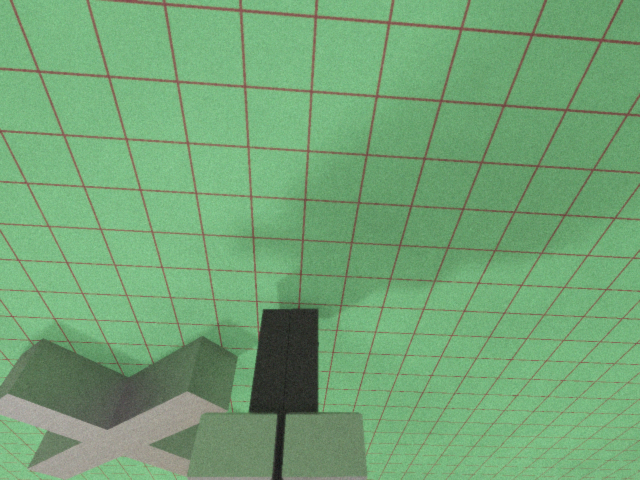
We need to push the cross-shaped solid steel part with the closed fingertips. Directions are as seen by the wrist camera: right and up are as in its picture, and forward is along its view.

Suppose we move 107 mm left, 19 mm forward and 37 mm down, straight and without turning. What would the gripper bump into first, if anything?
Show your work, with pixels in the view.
Path of the gripper's tip: [292, 325] to [20, 410]
Height above the table: 7 mm to 18 mm
After 27 mm, a finger hits the cross-shaped solid steel part at [193, 395].
Answer: The cross-shaped solid steel part
